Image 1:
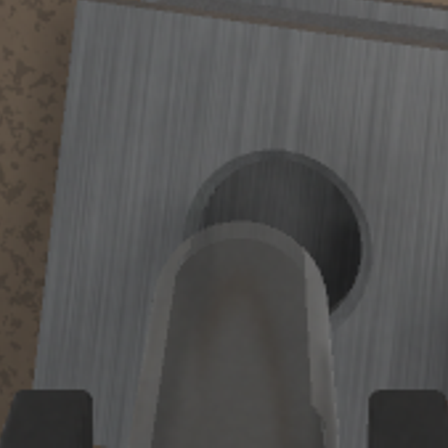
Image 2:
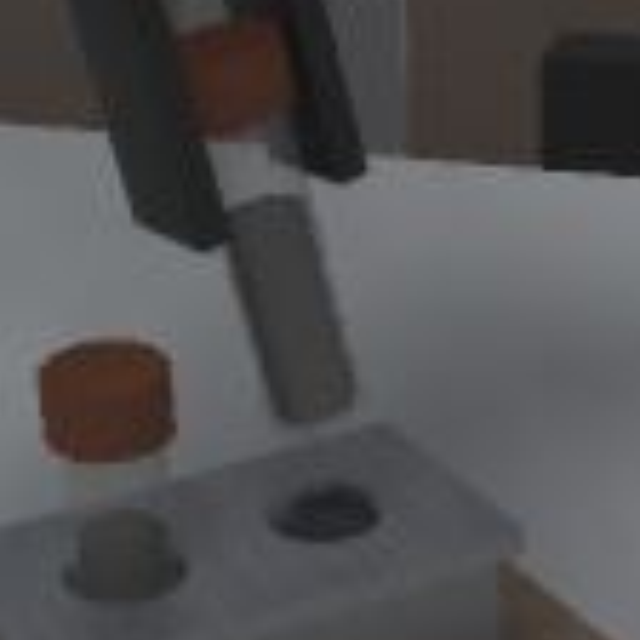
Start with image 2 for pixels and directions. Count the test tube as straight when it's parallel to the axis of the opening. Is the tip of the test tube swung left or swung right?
It's swung right.
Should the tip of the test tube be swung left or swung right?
It should be swung left.
